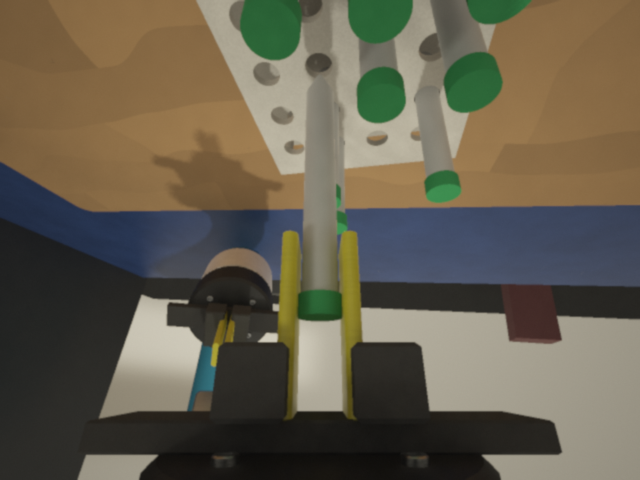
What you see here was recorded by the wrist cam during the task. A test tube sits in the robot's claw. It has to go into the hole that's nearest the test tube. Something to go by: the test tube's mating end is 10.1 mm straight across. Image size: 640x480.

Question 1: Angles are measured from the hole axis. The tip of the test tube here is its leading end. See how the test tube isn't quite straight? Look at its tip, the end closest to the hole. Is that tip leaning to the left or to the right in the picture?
Left
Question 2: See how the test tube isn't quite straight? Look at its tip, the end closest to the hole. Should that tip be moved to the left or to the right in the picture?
Right
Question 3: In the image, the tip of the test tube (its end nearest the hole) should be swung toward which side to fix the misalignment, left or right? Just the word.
right
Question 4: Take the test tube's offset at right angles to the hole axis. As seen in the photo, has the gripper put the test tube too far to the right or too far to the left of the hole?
It has put it too far to the right.
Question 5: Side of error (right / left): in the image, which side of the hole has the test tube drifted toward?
Right
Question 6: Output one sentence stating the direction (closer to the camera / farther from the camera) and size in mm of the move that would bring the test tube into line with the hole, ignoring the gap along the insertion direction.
Move it 1.1 mm farther from the camera.
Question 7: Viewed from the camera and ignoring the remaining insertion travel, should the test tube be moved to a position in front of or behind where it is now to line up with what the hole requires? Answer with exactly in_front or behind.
behind
